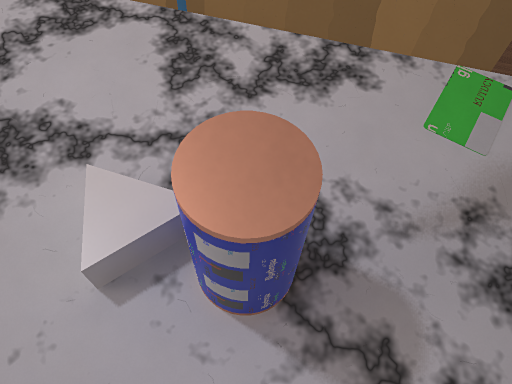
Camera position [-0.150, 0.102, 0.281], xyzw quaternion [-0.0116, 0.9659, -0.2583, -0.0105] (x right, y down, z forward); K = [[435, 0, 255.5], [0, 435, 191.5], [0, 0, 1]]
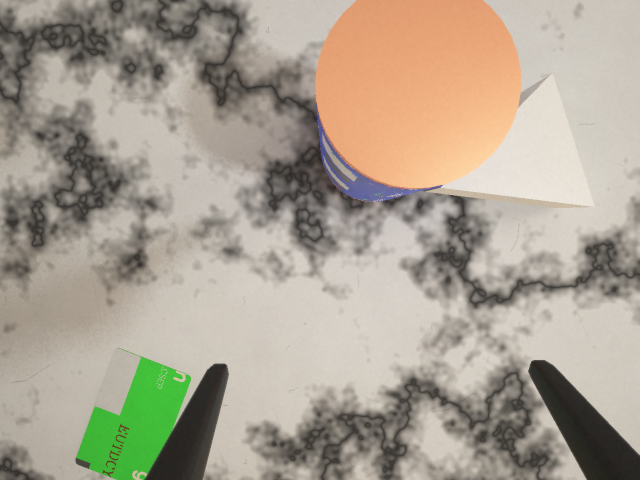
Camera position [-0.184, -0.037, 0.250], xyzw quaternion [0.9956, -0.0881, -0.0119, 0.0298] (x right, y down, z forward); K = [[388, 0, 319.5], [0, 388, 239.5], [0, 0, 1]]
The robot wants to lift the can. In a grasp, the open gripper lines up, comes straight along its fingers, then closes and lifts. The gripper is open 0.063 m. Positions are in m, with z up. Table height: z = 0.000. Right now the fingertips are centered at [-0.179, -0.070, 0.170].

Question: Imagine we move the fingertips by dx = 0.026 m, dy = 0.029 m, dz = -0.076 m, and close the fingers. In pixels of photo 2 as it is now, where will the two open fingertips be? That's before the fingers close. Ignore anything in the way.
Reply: [327, 214] and [485, 211]

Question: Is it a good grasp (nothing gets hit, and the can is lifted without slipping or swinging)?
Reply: No.
